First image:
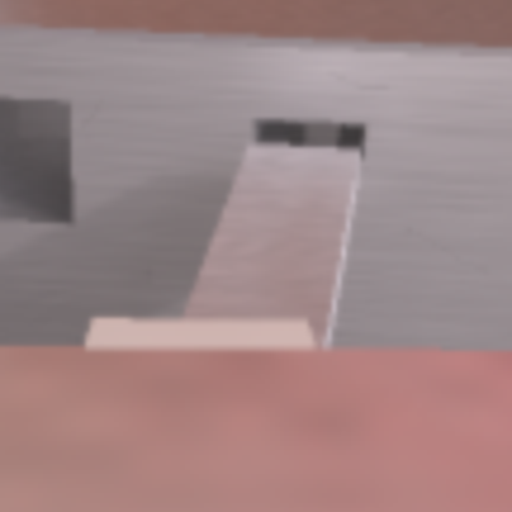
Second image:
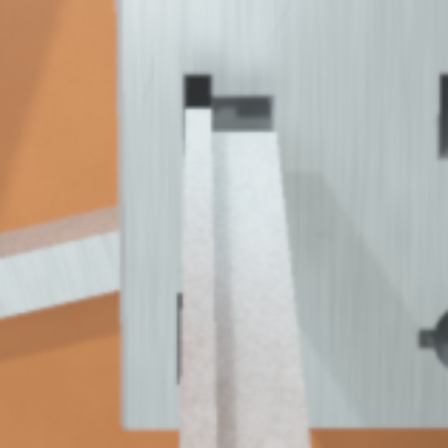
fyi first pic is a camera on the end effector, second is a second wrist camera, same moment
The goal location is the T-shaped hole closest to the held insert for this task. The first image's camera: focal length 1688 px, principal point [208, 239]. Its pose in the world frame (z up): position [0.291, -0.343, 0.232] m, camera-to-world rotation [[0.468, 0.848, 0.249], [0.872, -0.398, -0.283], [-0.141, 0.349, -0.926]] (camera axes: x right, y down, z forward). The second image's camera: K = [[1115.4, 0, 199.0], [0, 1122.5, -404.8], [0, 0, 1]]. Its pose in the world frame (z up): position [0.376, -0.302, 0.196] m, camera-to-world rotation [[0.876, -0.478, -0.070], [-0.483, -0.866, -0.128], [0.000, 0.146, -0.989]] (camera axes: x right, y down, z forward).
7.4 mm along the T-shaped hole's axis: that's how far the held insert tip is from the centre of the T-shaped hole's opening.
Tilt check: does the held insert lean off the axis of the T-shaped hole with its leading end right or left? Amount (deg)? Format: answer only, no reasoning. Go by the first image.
Left, 0.3°
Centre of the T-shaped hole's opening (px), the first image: [306, 176]
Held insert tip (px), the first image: [302, 198]
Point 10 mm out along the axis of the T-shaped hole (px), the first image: [298, 206]
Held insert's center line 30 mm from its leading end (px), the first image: [273, 309]
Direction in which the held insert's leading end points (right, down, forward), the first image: [0.14, -0.35, 0.93]
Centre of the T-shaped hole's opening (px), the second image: [229, 116]
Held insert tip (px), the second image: [230, 150]
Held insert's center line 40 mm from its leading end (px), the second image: [243, 425]
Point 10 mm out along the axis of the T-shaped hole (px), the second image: [231, 165]
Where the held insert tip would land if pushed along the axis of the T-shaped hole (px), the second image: [229, 115]
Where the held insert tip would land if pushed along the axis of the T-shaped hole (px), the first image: [308, 176]
